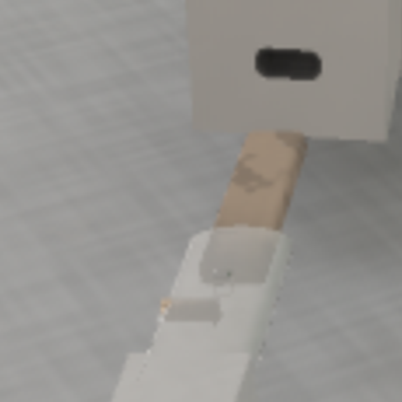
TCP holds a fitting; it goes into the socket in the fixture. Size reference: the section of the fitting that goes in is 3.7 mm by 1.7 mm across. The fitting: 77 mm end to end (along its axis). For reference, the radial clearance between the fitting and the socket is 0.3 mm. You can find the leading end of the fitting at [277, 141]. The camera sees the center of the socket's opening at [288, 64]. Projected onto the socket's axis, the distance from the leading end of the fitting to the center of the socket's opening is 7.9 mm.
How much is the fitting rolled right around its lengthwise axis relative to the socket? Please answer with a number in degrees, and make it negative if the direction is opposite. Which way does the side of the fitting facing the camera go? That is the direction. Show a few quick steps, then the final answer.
Across its tip, its midline runs from [247, 142] to [307, 141]
Matched to the socket, that would run from [246, 139] to [307, 144]
So it's rolled about 6° left
Final answer: -6

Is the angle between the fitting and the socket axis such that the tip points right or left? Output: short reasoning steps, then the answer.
Tip at [277, 141]
20 mm back along its center line: [212, 331]
If it were straight, that would be at [228, 331]
The difference has a component of 15.6 px left
At about 18.84 px/mm, that's 15.6 / 18.84 = 0.8 mm
Its back end leans asin(0.8 / 20) = 2° that way, so its tip points right
Final answer: Right

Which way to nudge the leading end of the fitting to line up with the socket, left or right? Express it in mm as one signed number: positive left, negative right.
0.6

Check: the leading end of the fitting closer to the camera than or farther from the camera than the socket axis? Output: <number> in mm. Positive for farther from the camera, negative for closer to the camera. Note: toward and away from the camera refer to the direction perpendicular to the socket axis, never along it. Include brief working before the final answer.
Tip at [277, 141], socket at [288, 64]
Gap along the axis ≈ 7.9 mm
Pushed straight in, it lands at [293, 79]
Its miss has a component of 13.5 px farther from the camera
Scale that way ≈ 13.5 px/mm
Offset = 13.5 / 13.5 = 1.0 mm
Final answer: 1.0

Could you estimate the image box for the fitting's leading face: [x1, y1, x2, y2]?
[246, 129, 307, 153]

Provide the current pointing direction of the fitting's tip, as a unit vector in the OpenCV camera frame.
[0.04, -0.60, 0.80]

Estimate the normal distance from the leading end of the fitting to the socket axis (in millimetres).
1.1 mm
